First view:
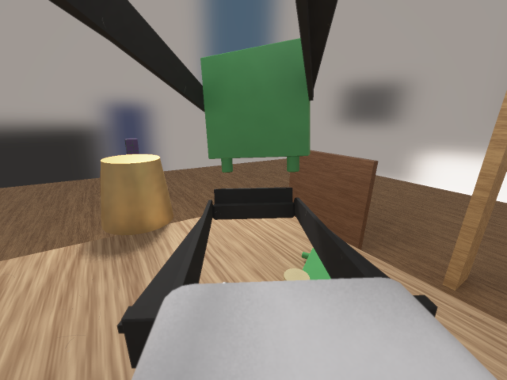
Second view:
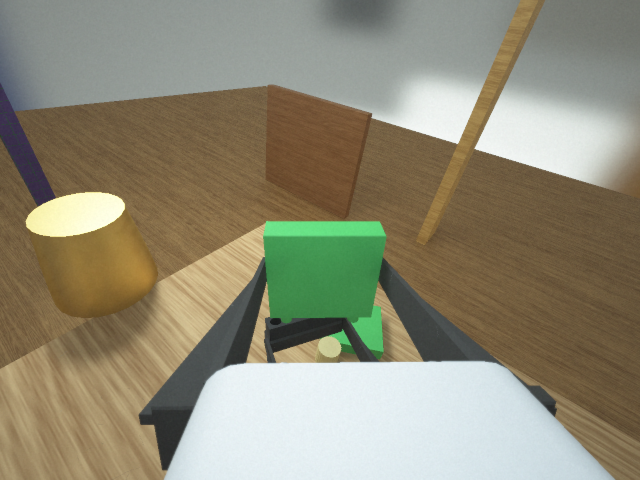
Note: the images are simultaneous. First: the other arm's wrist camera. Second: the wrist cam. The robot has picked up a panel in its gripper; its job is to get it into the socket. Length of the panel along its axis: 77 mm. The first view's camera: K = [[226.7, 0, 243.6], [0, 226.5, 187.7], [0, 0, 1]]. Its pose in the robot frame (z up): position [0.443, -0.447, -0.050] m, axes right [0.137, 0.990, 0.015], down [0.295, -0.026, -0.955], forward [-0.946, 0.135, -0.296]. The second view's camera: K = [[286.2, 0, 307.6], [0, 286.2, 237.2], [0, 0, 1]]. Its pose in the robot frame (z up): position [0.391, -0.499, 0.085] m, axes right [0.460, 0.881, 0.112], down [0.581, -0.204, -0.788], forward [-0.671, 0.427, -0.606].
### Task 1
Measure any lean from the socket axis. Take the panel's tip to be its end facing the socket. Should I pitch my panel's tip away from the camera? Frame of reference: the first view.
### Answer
No.
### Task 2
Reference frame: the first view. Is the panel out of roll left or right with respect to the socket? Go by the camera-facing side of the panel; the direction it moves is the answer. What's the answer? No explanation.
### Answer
Left
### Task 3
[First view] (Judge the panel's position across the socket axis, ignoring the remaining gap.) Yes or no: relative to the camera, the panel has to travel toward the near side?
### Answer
No
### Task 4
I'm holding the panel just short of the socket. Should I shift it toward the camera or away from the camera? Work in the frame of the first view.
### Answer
I should shift it away from the camera.
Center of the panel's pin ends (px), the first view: [258, 171]
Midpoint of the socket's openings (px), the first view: [252, 188]
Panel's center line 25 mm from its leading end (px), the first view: [257, 135]
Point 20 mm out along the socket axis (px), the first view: [252, 163]
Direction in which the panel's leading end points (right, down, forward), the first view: [0.05, 0.98, 0.19]
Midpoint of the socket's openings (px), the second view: [304, 313]
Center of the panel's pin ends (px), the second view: [319, 319]
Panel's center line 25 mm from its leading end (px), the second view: [320, 293]
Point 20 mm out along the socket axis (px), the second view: [303, 293]
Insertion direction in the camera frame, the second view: [0.01, 0.91, 0.41]
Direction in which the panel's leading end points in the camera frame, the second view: [-0.01, 0.84, 0.55]
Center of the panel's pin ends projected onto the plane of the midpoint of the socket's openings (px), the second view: [319, 332]
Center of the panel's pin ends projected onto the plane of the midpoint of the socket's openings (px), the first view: [259, 189]
